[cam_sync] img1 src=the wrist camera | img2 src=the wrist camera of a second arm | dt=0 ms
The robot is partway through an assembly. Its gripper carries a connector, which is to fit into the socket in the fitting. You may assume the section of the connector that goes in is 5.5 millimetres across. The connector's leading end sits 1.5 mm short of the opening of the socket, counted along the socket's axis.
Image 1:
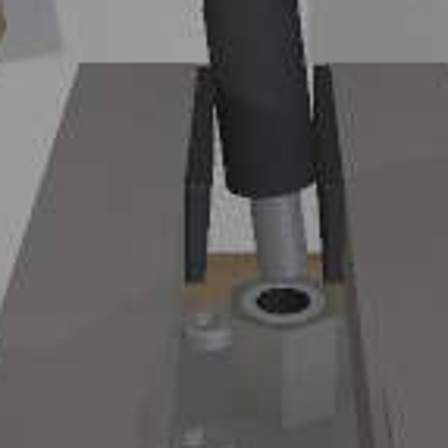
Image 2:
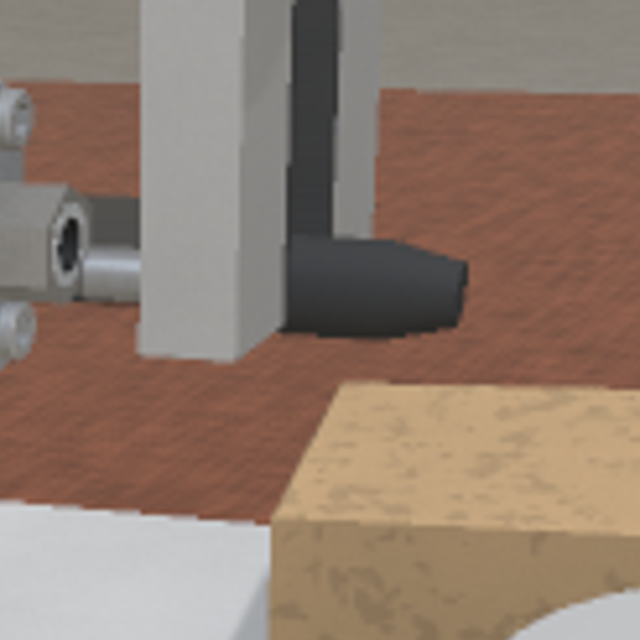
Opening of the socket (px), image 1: (282, 301)
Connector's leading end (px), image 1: (284, 275)
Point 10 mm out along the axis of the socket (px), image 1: (282, 213)
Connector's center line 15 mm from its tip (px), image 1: (267, 143)
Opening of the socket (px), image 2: (69, 245)
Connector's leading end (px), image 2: (81, 271)
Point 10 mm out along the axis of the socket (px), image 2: (161, 249)
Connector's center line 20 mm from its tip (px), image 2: (277, 284)
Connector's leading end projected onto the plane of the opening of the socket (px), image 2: (68, 271)
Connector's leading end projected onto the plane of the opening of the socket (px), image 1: (284, 288)
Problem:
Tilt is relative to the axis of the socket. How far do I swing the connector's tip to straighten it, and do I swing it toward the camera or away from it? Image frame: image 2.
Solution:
7°, away from the camera
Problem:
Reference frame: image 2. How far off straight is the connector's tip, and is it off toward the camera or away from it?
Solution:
7°, toward the camera
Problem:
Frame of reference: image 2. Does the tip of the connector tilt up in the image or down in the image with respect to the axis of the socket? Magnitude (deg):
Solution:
1° up
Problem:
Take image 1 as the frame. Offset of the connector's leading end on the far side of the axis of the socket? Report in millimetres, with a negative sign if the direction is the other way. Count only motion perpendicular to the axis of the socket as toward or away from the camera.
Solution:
2.8
